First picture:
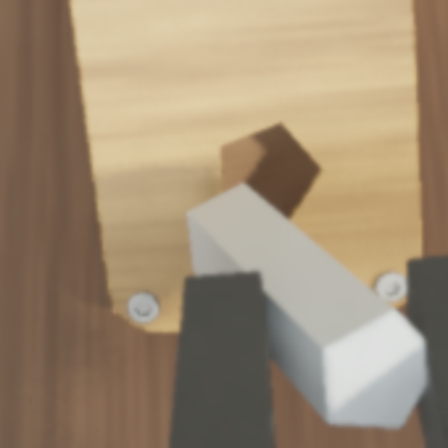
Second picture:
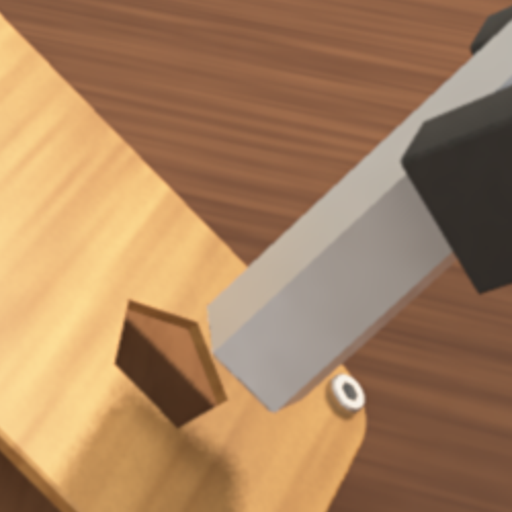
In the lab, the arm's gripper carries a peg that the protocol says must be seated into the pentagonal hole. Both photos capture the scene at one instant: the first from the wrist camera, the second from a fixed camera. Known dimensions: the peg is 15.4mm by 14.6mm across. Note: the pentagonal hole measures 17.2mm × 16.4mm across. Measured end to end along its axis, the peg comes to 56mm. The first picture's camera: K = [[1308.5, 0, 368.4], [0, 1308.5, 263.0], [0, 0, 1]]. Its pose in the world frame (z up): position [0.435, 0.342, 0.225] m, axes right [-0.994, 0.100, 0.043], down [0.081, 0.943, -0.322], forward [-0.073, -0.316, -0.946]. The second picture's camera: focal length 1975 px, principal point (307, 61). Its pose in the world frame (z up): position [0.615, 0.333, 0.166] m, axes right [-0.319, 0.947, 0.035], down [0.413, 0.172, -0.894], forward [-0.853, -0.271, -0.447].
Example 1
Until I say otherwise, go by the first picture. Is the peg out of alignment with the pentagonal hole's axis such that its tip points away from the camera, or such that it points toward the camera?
Away

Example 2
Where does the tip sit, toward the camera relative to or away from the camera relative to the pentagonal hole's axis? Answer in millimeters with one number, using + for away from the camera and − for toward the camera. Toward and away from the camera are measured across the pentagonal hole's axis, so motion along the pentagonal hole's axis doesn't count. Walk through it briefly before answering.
The first picture: tip at (230, 232), pentagonal hole at (267, 174)
The second picture: tip at (248, 364), pentagonal hole at (169, 362)
Let g be the gap along the axis, d the offset away from the first picture's camera, and s the offset to the right in the first picture
s ≈ -6.2 mm
In the first picture it looks 8.4 mm out along the axis: 0.32 g + 0.95 d + 0.04 s = 8.4
In the second picture it looks 6.9 mm out along the axis: 0.77 g + 0.1 d + 0.63 s = 6.9
Solving: g = 13.4 mm, d = 4.6 mm
Final answer: 4.6

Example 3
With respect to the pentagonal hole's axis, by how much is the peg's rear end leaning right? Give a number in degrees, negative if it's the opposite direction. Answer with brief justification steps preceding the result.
Tip at (230, 232)
50 mm back along its center line: (359, 356)
If it were straight, that would be at (231, 384)
The difference has a component of 129.5 px right
At about 8.44 px/mm, that's 129.5 / 8.44 = 15.3 mm
Its rear end leans asin(15.3 / 50) = 18° that way, so its tip points left
Final answer: 18

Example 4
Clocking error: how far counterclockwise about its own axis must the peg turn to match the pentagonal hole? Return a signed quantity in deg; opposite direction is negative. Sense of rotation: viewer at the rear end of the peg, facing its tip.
0
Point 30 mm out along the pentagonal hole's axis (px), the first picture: (273, 242)
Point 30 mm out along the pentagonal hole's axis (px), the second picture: (335, 232)
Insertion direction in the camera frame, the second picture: [-0.65, 0.56, 0.51]
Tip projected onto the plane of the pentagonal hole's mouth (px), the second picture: (176, 419)
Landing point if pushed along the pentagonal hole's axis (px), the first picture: (230, 203)
